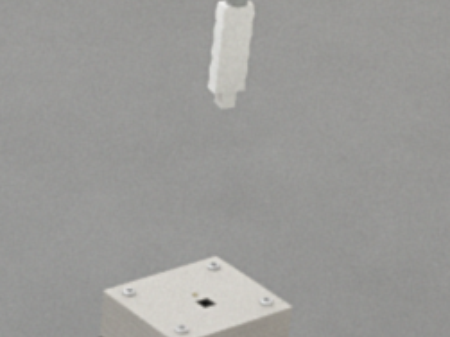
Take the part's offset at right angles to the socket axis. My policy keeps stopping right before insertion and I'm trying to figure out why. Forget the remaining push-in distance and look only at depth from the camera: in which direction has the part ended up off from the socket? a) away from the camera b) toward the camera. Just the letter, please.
b

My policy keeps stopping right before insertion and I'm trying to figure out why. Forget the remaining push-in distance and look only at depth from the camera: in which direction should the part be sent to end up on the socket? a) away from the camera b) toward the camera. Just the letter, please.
a
